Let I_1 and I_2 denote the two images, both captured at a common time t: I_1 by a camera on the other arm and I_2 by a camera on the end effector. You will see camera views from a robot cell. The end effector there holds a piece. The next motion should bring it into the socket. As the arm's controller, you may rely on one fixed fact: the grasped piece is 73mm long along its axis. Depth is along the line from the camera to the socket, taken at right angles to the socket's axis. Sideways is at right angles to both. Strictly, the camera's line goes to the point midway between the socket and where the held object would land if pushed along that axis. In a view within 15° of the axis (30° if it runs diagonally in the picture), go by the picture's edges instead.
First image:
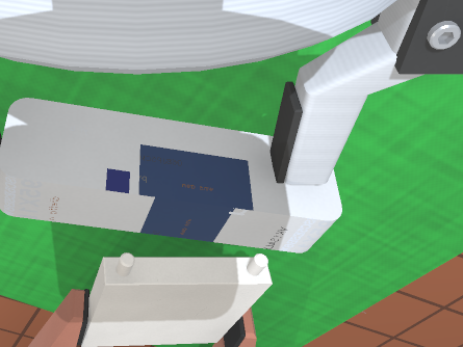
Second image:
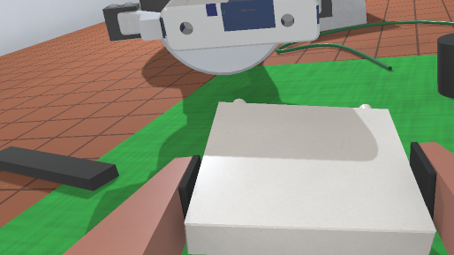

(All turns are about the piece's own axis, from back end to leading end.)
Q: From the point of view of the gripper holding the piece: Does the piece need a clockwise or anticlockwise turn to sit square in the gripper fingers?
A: anticlockwise
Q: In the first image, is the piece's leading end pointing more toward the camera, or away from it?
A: toward
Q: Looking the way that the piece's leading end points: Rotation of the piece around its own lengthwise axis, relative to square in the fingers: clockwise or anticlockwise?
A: clockwise
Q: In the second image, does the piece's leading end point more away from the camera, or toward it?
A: away
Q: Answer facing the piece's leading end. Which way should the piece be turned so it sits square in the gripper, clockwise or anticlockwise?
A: clockwise
